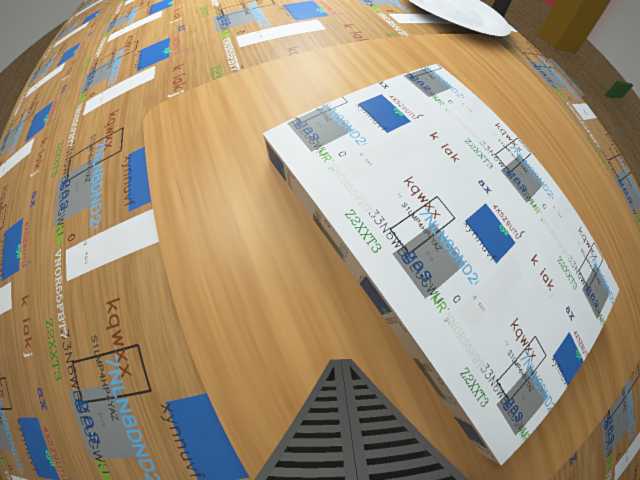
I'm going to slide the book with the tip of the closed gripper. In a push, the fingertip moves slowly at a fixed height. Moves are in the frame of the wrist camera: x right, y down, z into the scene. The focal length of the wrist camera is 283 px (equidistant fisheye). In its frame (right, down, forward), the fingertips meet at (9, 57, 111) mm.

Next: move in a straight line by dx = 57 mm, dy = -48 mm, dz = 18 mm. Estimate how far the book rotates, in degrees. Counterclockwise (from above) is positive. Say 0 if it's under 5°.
0
